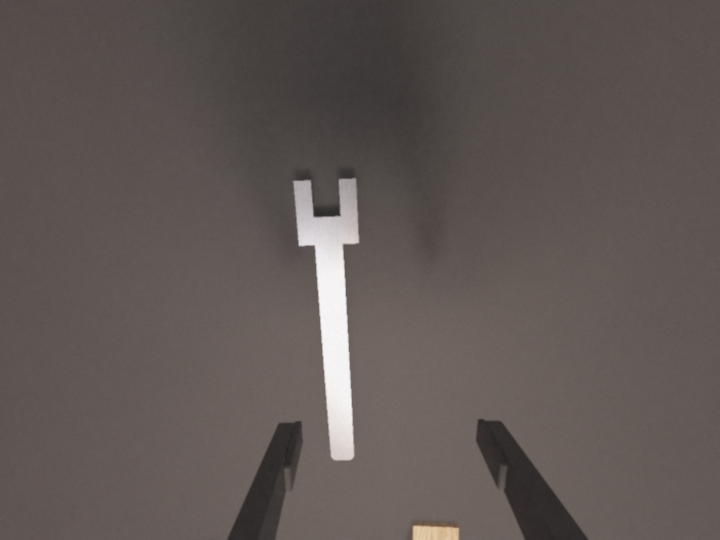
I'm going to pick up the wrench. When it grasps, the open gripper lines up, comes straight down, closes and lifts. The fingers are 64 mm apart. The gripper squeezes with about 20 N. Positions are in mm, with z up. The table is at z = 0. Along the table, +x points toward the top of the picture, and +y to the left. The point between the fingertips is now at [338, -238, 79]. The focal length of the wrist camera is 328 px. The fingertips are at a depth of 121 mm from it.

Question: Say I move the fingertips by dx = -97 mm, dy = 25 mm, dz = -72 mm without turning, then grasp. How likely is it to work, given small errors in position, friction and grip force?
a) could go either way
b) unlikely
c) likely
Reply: b

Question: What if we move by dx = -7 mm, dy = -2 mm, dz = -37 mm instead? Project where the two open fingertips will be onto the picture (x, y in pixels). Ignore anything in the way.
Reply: [320, 388] and [452, 387]
